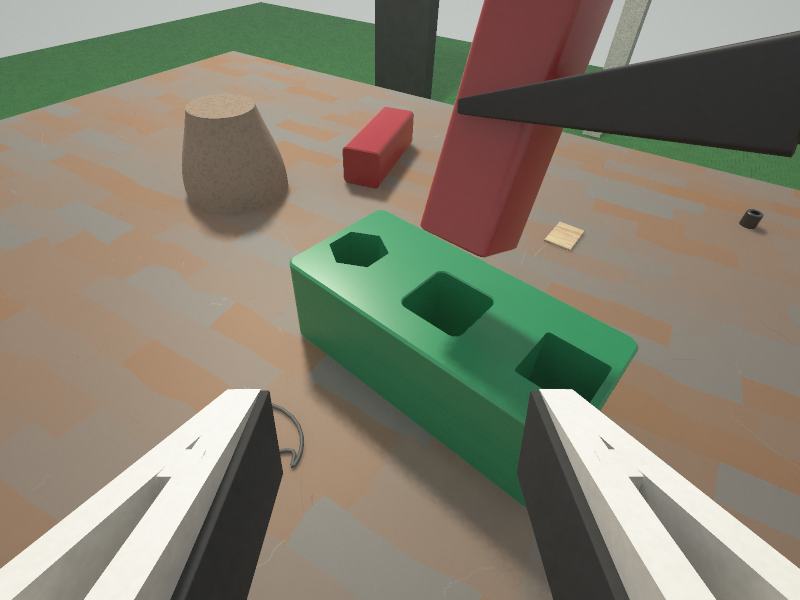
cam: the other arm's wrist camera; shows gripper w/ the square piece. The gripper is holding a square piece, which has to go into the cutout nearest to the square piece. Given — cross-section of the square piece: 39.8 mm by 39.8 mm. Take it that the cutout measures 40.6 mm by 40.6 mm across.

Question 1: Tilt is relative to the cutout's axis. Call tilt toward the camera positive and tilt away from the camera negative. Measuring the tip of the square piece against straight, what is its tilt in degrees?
+19°
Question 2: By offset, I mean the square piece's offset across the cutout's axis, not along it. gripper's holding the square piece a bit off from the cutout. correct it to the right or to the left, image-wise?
to the left
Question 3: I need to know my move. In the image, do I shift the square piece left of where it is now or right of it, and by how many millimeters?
Left of it, 5.1 mm
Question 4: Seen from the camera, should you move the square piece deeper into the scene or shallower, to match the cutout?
Shallower
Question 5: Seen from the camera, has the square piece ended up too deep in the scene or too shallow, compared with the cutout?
Too deep
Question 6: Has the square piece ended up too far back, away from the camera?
Yes
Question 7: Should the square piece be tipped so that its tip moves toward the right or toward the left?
Its tip should move toward the right.
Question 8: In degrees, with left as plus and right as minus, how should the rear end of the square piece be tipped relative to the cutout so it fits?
+9°
